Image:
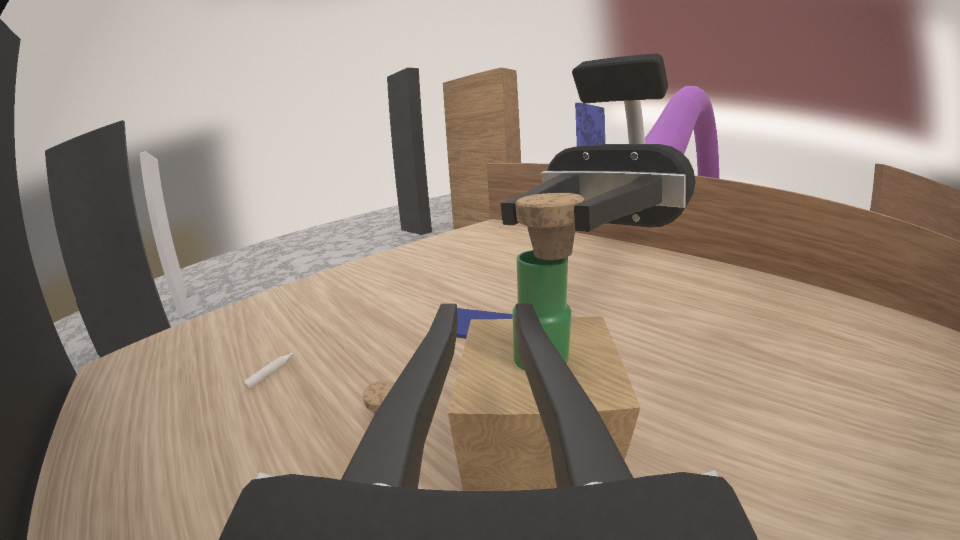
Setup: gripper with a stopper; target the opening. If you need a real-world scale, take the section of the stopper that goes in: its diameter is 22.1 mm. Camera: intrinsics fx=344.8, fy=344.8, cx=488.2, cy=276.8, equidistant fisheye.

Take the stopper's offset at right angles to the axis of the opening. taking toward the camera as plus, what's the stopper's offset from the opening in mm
+8 mm
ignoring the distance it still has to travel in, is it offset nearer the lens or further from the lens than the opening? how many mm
nearer the lens, 8 mm
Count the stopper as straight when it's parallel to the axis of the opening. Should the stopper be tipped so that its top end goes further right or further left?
right
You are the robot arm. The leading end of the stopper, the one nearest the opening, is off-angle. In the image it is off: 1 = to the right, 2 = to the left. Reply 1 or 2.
1
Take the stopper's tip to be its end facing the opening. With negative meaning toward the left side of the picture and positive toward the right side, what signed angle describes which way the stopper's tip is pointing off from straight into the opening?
+3.5°
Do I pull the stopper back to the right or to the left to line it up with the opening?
left
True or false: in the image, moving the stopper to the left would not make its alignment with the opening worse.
True
